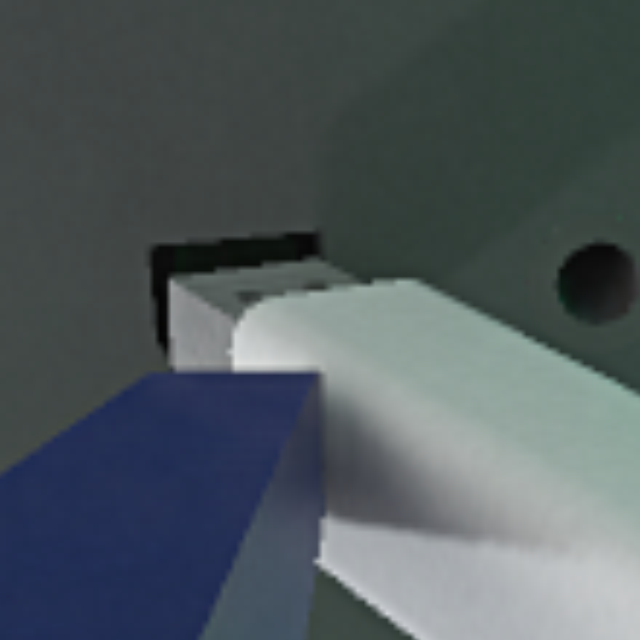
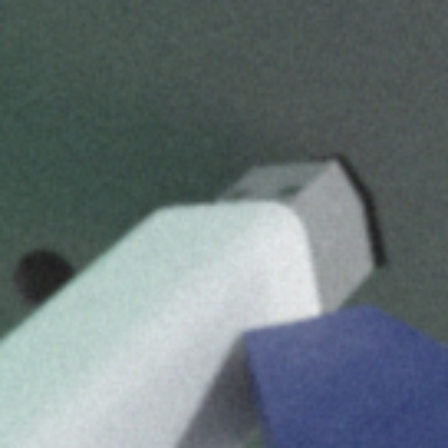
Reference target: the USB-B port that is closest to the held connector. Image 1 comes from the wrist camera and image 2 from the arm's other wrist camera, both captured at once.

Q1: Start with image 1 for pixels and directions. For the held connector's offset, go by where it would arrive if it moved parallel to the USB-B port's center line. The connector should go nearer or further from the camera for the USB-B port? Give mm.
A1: Nearer, 0.8 mm.

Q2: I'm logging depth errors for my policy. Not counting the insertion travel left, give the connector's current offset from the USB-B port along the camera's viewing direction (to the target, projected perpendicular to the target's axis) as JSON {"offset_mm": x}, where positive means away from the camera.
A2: {"offset_mm": 0.8}

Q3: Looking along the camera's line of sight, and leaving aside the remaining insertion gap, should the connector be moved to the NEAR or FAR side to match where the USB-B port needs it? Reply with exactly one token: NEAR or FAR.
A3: NEAR

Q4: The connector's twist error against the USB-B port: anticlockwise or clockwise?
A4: The twist error is clockwise.

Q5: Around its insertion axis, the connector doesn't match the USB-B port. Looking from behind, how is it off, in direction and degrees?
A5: Clockwise by 2.8°

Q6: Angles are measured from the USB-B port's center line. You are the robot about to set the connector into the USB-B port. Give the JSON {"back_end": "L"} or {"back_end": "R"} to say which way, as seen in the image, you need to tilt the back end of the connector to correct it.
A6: {"back_end": "L"}

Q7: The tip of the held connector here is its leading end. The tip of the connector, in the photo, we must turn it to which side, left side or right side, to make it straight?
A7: right

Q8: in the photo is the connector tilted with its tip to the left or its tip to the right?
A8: left
